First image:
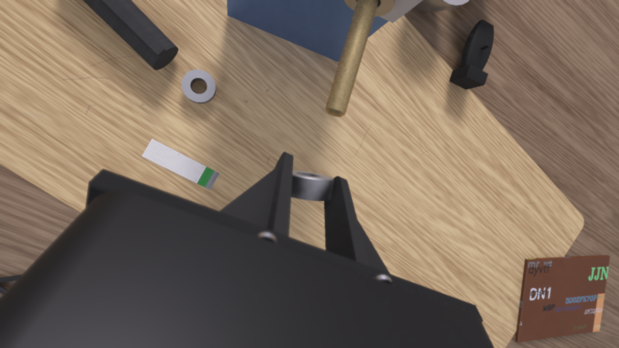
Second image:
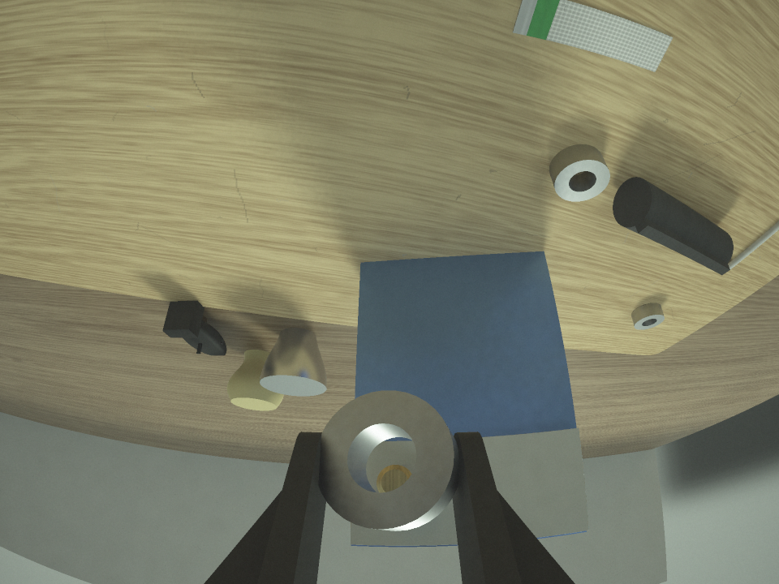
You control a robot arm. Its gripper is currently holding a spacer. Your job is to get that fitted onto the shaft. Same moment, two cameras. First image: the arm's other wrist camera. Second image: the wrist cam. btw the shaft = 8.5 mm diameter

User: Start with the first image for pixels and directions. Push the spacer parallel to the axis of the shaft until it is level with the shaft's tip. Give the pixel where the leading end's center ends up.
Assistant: (326, 111)
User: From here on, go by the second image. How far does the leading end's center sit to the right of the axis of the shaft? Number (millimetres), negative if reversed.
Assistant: 3.4
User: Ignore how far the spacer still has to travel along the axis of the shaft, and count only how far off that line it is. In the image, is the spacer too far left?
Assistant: No
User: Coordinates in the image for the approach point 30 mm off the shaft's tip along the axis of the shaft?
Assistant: (372, 466)
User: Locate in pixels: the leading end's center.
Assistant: (396, 467)
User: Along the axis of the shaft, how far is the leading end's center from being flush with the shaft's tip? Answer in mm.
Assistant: 26.6 mm
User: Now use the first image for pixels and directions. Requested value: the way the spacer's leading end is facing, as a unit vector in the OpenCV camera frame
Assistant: [0.15, -0.98, -0.11]
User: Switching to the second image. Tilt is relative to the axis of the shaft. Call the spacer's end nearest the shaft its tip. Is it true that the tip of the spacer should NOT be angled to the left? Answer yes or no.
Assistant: no
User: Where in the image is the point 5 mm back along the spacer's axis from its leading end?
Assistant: (387, 462)
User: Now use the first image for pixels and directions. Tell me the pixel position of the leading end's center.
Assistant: (308, 174)
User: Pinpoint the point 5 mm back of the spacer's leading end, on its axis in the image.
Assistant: (306, 186)
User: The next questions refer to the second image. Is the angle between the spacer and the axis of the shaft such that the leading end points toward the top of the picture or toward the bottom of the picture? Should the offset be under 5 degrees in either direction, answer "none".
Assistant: none
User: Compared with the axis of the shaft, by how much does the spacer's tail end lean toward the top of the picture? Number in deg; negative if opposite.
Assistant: 3
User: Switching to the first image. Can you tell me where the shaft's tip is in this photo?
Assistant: (334, 114)
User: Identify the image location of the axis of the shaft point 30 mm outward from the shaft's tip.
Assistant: (313, 184)
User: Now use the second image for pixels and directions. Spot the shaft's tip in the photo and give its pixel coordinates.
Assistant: (394, 482)
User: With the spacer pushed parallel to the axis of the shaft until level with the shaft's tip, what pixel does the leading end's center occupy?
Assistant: (409, 481)
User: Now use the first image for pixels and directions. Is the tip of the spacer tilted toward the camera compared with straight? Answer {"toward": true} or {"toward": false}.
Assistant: {"toward": true}
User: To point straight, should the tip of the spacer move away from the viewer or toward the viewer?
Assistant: away
